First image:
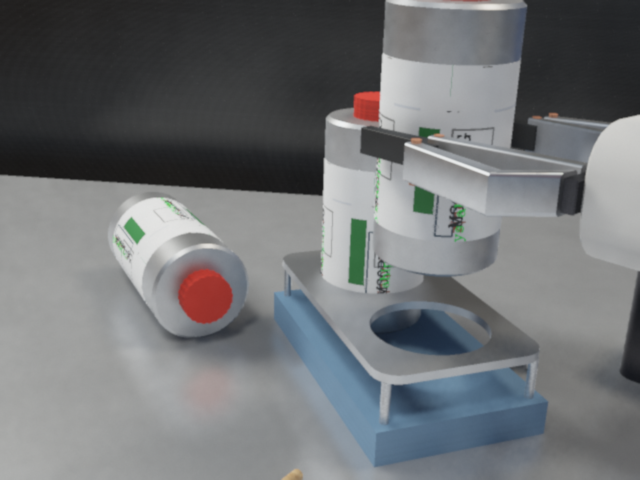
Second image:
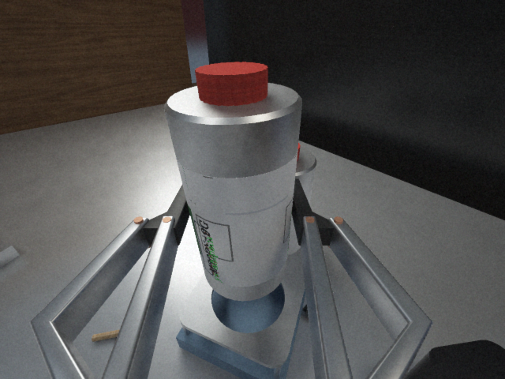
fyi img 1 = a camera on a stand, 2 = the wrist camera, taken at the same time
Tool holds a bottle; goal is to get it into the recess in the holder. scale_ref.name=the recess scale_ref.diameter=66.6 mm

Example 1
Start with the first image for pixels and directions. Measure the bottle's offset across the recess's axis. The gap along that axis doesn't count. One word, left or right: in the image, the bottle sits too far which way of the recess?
left

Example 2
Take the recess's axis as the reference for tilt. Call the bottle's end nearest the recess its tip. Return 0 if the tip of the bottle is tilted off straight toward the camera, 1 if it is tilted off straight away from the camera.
1

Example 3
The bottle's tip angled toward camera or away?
away
